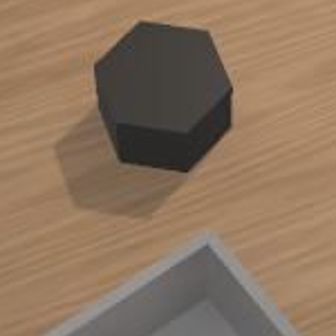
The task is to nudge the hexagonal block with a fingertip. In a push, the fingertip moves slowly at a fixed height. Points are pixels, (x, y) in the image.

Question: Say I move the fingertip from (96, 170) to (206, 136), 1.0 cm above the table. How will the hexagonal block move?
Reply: It slides, and turns counterclockwise by about 45° (seen from above).
